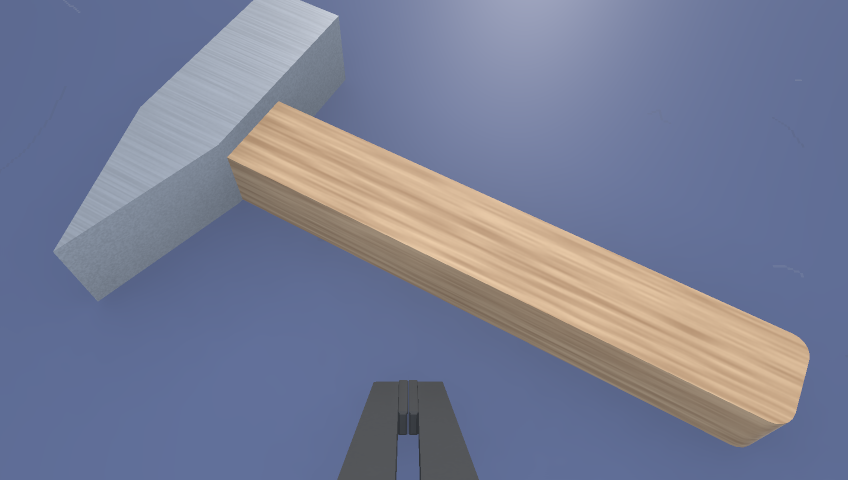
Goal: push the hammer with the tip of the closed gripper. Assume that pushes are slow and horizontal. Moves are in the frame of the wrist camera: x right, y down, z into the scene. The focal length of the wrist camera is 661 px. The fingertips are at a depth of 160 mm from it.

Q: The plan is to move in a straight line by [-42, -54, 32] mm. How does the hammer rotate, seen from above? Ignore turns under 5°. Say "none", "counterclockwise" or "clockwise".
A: counterclockwise

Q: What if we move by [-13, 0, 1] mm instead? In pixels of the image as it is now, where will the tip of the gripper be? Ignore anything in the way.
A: [353, 390]

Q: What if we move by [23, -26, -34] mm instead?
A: [522, 296]

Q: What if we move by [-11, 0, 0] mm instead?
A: [363, 389]
